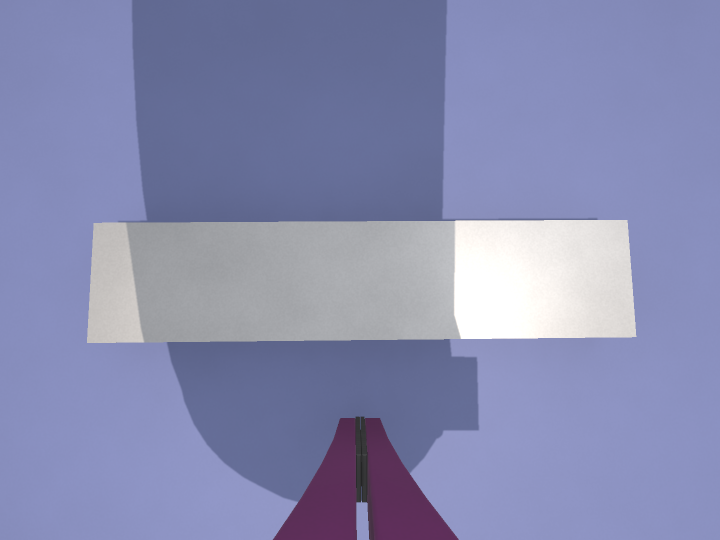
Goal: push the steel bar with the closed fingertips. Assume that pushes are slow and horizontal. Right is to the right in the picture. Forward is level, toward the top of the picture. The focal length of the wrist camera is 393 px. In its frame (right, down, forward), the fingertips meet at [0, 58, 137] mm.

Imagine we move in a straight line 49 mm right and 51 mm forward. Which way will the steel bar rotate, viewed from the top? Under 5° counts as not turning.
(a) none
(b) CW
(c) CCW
c

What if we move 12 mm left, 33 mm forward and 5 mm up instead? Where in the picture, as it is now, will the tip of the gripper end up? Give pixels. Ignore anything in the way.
[326, 339]

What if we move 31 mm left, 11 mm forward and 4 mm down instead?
[275, 399]
